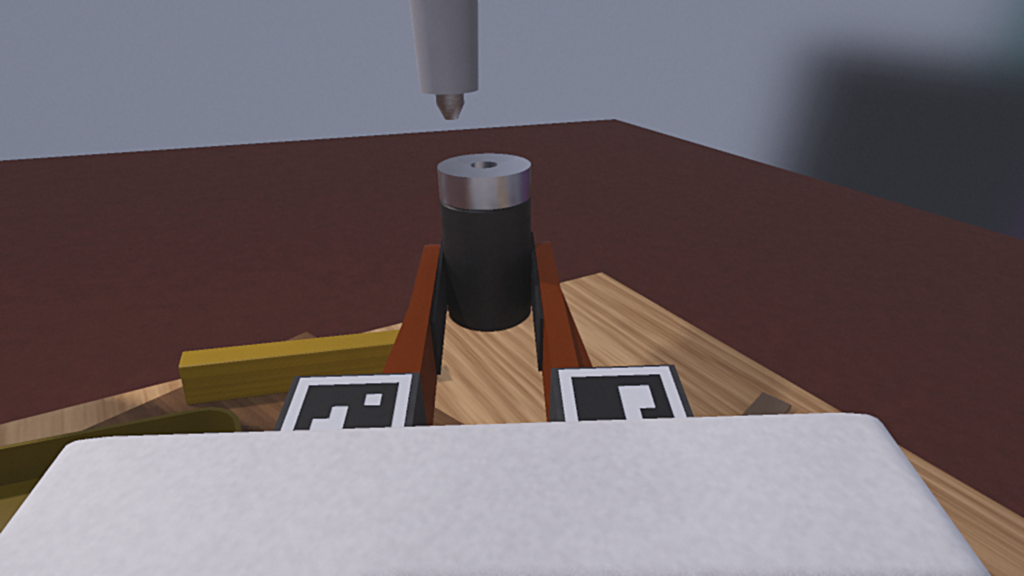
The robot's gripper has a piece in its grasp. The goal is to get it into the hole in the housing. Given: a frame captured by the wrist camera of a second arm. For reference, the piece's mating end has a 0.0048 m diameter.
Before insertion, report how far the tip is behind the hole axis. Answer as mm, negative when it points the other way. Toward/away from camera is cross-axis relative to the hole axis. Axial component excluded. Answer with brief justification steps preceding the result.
Tip at (451, 118), hole at (484, 164)
Gap along the axis ≈ 8.9 mm
Pushed straight in, it lands at (454, 169)
Its miss has a component of 3.7 px toward the viewer
Scale that way ≈ 1.42 px/mm
Offset = 3.7 / 1.42 = 2.6 mm
Answer: -2.6

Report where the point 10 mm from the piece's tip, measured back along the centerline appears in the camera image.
(447, 56)

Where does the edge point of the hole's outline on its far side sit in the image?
(483, 161)

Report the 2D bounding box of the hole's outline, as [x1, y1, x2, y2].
[470, 161, 497, 168]

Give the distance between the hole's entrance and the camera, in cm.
11.0 cm

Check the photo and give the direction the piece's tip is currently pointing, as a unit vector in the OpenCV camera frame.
[0.02, 0.90, 0.44]

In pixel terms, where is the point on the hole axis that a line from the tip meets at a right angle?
(482, 115)

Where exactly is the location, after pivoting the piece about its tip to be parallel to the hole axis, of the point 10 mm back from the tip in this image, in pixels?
(447, 56)

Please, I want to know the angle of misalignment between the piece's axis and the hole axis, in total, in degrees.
0
